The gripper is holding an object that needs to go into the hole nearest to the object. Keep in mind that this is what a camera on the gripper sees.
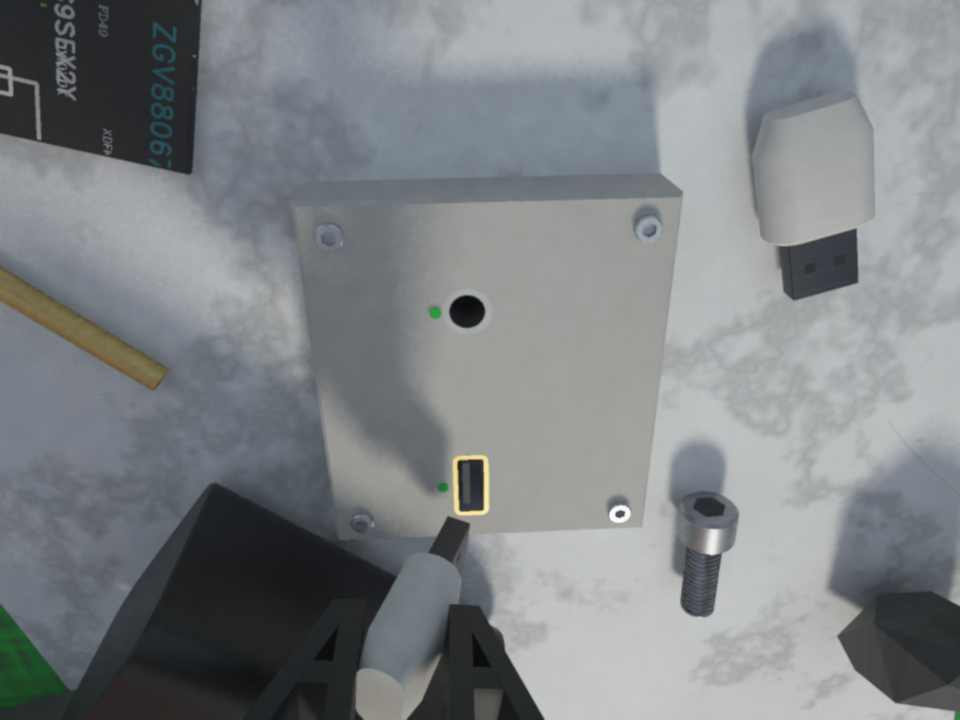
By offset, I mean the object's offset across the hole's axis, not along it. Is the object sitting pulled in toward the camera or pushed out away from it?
Pushed out away from the camera, 6 mm.
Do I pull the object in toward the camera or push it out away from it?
Pull it in toward the camera, 6 mm.
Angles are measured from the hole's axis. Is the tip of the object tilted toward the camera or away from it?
toward
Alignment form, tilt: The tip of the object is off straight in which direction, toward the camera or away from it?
The tip is off straight by 3° toward the camera.
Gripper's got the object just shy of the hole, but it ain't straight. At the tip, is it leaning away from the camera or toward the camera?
Toward
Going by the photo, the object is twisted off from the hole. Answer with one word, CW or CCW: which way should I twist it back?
CCW
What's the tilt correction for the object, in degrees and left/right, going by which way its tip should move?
21° left
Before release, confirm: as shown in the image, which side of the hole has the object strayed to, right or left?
Left
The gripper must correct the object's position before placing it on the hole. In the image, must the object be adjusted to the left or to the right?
To the right
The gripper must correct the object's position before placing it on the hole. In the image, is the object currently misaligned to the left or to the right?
To the left
